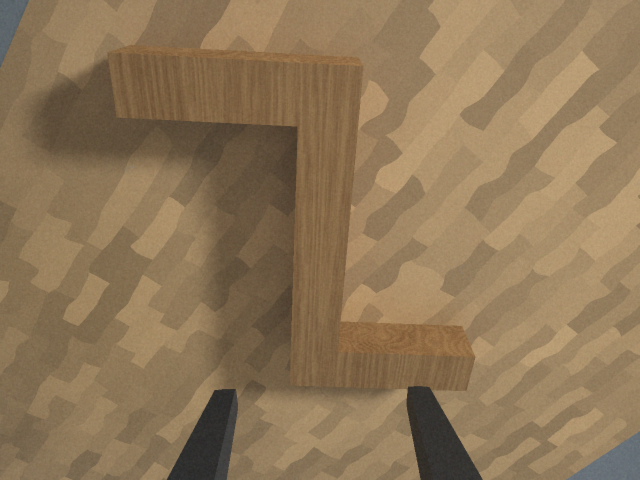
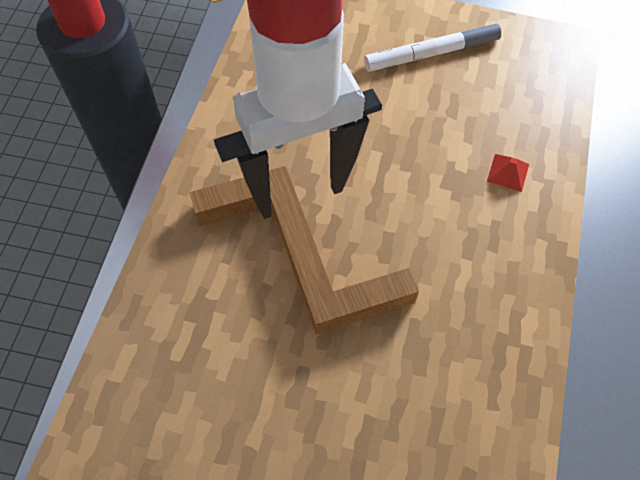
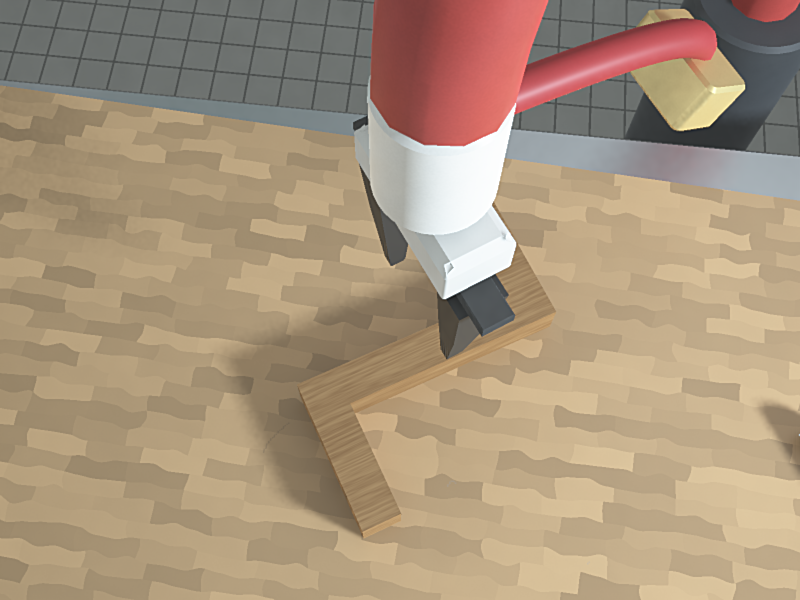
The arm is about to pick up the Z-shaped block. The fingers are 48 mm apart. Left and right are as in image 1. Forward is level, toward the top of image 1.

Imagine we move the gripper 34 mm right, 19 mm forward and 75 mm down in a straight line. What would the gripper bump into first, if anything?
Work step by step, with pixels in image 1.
Path of the gripper's tip: [322, 395] to [405, 218]
Height above the table: 93 mm to 17 mm
After 79 mm, a finger hits the Z-shaped block at [340, 235].
Answer: The Z-shaped block
